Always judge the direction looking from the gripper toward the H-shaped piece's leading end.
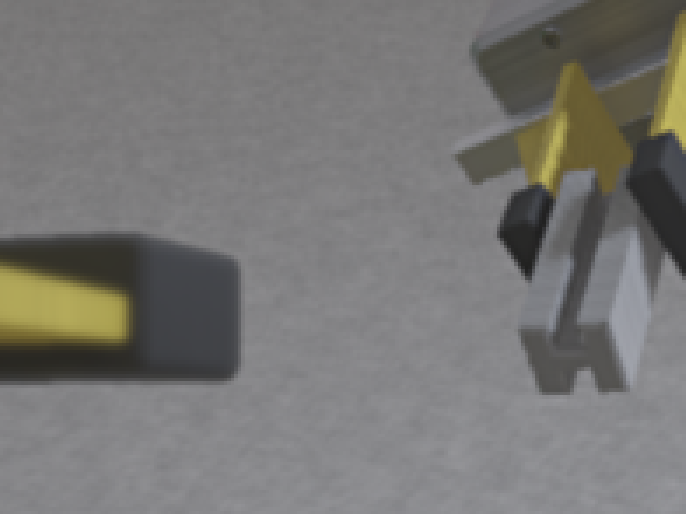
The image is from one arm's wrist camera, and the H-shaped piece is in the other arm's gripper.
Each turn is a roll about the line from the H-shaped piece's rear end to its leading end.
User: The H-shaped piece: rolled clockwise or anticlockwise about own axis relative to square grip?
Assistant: Anticlockwise
